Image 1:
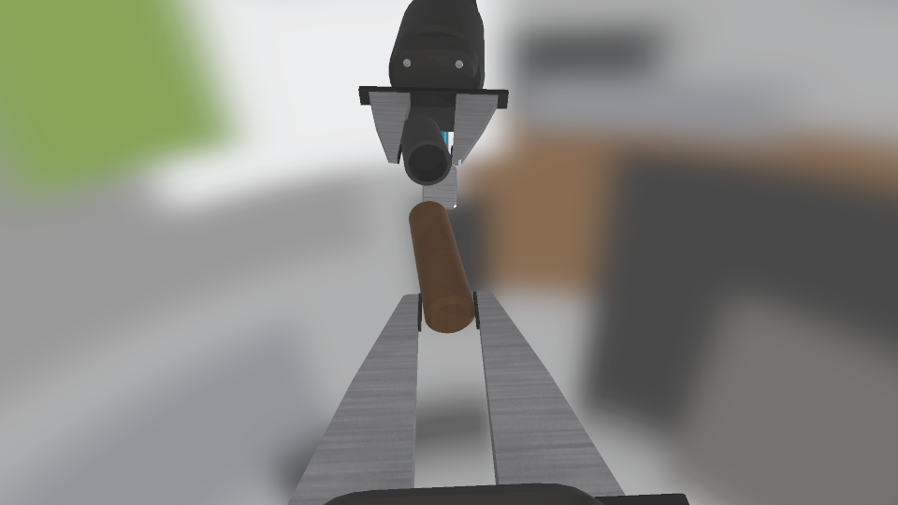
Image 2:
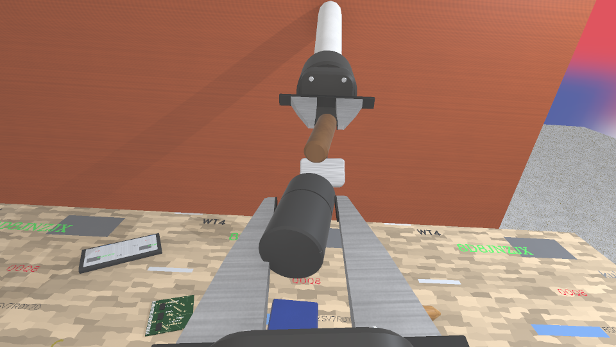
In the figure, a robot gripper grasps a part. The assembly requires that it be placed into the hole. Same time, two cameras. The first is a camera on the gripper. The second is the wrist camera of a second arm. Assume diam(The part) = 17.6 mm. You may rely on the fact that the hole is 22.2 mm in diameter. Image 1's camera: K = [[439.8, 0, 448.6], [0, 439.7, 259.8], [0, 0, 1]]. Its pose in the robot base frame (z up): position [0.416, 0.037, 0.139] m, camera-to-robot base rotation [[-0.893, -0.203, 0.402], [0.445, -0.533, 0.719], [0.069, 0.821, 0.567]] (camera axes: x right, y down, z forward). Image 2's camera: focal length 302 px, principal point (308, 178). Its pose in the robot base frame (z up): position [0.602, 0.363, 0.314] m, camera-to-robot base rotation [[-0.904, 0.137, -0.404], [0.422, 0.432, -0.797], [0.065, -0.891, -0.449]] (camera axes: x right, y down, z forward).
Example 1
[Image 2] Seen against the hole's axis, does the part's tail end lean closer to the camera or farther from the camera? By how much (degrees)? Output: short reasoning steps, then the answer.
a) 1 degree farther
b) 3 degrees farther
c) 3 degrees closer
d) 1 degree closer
Leading end at (315, 153)
50 mm back along its center line: (324, 128)
If it were straight, that would be at (324, 131)
The difference has a component of 2.7 px closer to the camera
At about 1.12 px/mm, that's 2.7 / 1.12 = 2.4 mm
Its tail end leans asin(2.4 / 50) = 3° that way, so its leading end points farther from the camera
So: c
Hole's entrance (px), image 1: (428, 163)
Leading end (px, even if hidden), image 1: (427, 216)
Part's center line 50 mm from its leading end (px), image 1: (444, 288)
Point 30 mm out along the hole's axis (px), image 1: (434, 186)
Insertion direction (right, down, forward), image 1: [-0.15, -0.57, 0.81]
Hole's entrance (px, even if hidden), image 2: (310, 195)
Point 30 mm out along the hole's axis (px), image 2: (318, 171)
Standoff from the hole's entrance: 58.9 mm
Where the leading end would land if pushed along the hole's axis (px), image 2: (298, 193)
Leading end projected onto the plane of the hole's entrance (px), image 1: (416, 164)
